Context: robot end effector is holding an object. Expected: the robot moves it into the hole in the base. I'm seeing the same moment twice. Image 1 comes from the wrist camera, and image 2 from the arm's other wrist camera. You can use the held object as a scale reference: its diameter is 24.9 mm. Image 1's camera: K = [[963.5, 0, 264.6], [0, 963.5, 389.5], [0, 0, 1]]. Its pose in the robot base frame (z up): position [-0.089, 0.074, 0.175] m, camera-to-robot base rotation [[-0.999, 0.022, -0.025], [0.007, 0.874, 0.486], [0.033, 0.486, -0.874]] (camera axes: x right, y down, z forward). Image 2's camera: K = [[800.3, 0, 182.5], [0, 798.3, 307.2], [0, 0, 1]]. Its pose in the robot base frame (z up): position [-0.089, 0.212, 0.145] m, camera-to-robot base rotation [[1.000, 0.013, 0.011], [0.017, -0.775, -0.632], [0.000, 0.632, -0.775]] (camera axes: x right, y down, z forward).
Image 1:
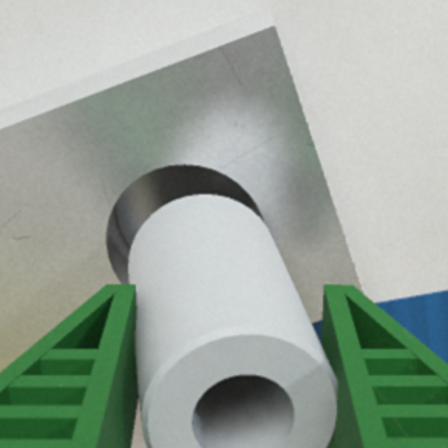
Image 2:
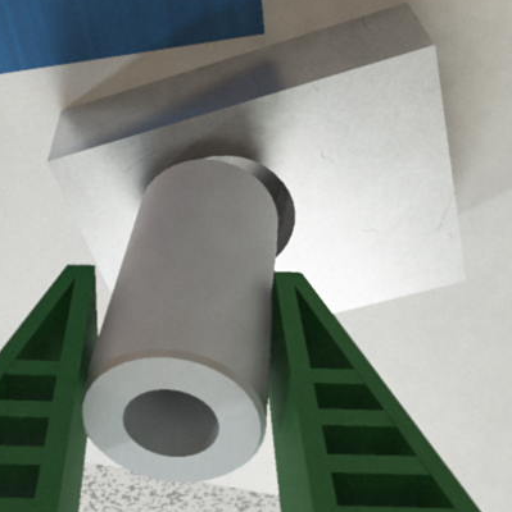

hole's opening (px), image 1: [186, 243]
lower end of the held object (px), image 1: [203, 266]
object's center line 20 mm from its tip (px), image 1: [216, 317]
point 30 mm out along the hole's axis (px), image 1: [178, 318]
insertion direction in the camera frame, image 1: [-0.03, -0.49, 0.87]
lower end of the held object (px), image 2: [207, 221]
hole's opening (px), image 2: [221, 221]
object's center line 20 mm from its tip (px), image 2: [195, 288]
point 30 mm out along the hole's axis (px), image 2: [229, 327]
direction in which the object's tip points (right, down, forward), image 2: [0.12, -0.62, 0.78]
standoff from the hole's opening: 4 mm
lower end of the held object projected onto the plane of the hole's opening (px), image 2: [207, 209]
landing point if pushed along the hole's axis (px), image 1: [204, 257]
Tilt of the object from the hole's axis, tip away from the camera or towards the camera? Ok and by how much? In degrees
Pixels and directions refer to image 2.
away, 1°
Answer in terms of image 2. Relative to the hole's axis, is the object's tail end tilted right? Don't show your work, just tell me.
no
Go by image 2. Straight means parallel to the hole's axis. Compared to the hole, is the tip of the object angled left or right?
Right.
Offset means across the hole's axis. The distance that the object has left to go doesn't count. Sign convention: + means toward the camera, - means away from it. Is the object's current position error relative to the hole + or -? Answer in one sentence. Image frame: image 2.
The error is +.
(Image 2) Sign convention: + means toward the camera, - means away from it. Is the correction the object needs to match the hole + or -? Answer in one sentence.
The correction is -.
